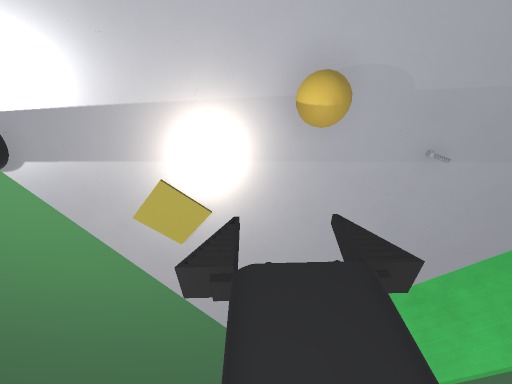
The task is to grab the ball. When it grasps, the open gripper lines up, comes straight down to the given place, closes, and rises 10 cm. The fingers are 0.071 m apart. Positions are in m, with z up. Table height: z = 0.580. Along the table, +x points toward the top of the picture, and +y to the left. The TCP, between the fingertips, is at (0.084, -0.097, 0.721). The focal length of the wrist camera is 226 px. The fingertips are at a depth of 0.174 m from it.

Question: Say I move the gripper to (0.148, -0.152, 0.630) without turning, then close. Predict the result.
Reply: It slips out of the fingers as they lift.

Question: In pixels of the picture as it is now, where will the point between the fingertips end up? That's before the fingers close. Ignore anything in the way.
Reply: (335, 108)

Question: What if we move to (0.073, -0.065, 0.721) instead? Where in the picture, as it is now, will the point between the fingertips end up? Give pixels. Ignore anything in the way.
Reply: (245, 231)

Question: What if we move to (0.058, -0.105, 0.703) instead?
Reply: (290, 229)

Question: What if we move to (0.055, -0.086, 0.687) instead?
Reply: (267, 221)

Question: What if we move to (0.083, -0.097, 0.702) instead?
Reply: (282, 207)
